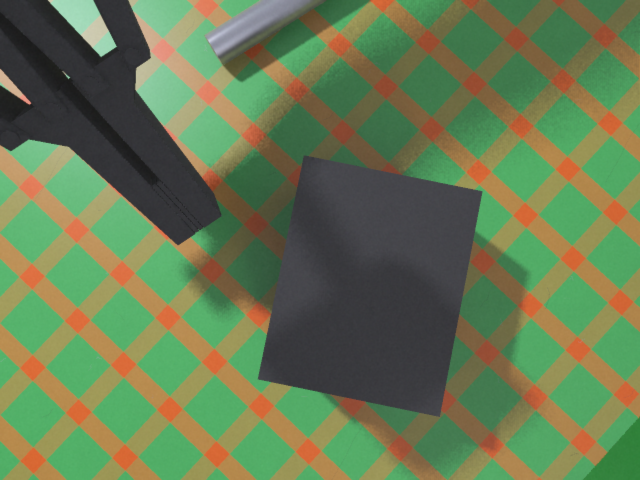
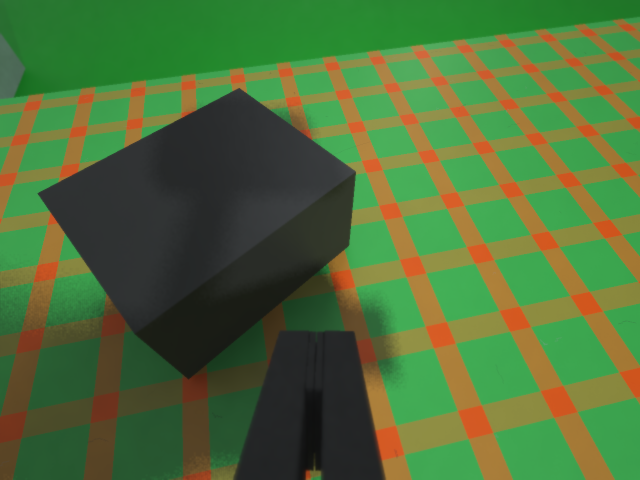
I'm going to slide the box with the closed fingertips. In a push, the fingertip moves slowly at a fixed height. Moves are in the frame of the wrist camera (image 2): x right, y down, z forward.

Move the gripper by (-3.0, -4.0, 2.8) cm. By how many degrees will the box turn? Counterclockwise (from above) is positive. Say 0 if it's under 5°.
0

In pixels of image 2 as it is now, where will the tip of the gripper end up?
(237, 231)

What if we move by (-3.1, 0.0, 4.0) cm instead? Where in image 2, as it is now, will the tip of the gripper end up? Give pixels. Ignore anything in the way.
(239, 332)

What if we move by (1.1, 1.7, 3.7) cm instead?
(345, 376)

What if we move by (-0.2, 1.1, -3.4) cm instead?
(306, 473)

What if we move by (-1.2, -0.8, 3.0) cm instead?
(286, 317)
